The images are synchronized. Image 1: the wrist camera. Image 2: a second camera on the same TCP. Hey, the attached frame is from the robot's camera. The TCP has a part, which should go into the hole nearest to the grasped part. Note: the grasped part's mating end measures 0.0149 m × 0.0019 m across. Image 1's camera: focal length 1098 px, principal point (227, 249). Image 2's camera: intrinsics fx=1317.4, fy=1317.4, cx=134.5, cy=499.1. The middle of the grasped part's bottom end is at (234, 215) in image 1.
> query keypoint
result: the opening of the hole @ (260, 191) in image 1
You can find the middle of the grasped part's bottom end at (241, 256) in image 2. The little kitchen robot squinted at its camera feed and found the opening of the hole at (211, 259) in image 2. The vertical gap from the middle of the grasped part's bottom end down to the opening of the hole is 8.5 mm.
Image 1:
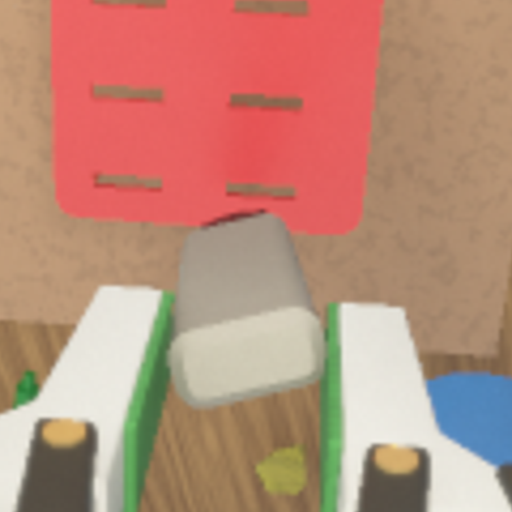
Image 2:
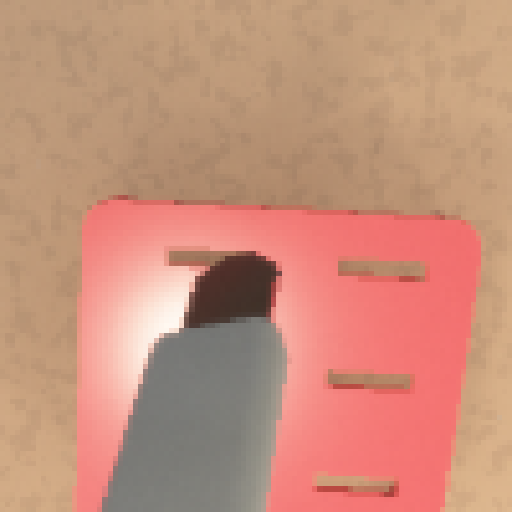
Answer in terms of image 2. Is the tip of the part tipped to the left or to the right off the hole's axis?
right
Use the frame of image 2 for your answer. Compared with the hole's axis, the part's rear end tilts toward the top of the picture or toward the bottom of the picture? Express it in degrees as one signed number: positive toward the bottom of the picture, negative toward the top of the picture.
+12
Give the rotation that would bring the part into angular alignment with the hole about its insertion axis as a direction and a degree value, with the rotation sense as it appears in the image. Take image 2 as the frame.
clockwise 16 deg
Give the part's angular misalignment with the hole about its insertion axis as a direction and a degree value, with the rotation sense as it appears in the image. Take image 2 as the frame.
anticlockwise 16 deg
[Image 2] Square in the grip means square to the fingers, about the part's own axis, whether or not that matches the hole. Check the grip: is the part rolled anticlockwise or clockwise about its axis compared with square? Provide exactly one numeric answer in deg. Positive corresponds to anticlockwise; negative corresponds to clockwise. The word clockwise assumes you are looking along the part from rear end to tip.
+16
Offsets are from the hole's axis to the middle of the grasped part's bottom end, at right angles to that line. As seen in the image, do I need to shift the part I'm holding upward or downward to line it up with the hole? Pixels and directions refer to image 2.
downward
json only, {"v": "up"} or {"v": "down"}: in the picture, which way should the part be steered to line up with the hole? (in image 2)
{"v": "down"}
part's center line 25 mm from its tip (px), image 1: (236, 236)
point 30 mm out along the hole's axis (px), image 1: (253, 241)
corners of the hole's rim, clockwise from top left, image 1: (225, 182), (296, 186), (295, 201), (225, 196)
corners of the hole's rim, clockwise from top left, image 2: (167, 247), (256, 252), (255, 271), (166, 266)
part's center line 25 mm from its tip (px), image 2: (226, 320)
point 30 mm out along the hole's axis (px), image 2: (206, 302)
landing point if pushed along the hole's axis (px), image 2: (241, 245)
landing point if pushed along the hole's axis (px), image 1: (236, 201)
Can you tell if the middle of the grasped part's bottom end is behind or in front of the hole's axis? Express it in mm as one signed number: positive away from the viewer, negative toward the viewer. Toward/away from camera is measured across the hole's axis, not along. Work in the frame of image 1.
+3.5
